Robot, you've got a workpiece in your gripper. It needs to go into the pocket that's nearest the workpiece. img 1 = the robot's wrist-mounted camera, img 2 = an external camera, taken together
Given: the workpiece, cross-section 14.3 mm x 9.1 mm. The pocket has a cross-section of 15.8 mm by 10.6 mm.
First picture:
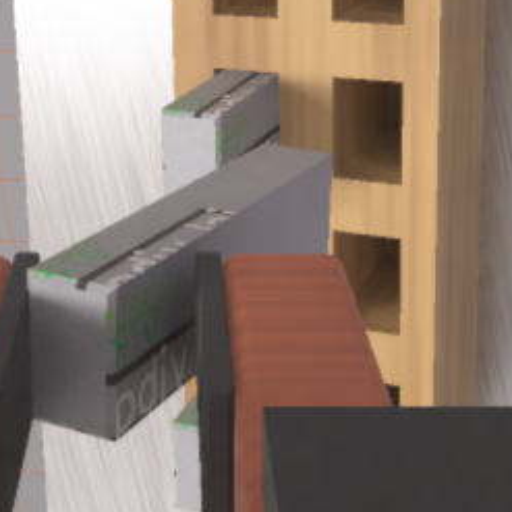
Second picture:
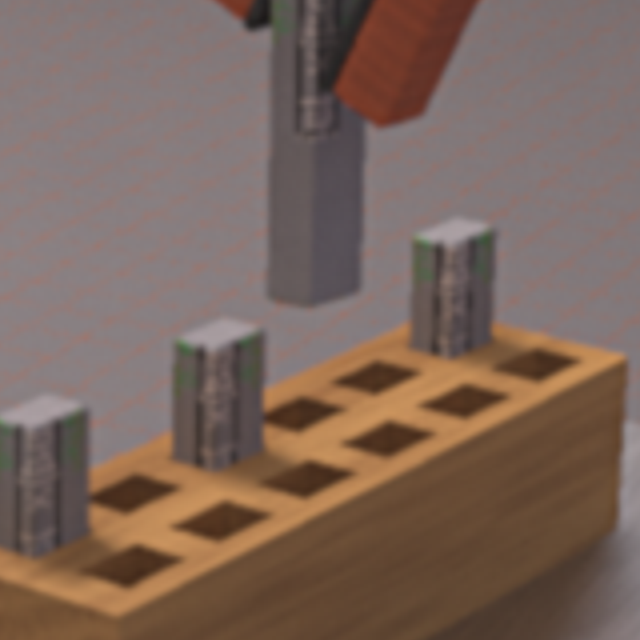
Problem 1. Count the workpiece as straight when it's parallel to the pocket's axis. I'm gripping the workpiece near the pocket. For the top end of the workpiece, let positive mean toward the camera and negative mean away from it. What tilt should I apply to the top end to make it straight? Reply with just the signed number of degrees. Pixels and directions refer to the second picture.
5
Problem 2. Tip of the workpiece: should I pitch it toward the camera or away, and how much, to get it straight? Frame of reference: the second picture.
Away, 5°
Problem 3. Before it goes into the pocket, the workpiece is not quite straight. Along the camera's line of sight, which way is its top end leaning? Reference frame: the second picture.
Away from the camera
